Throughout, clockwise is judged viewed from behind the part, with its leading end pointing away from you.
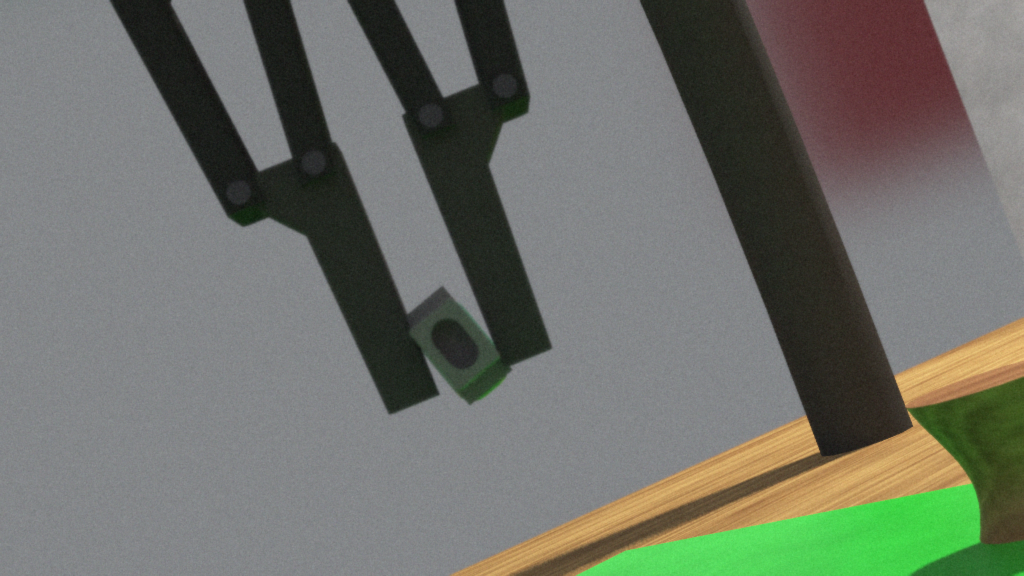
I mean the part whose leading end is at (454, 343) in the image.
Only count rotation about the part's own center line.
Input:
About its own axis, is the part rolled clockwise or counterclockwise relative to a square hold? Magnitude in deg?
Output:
Clockwise, 18 deg
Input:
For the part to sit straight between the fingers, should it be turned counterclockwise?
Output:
Yes
